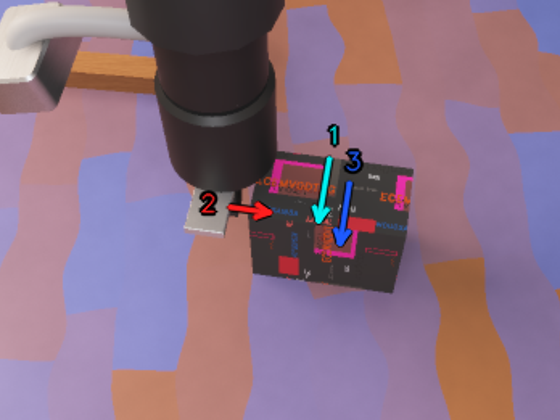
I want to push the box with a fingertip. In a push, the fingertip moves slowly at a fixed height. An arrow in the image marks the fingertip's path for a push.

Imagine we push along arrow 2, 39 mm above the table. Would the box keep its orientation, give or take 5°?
Yes.
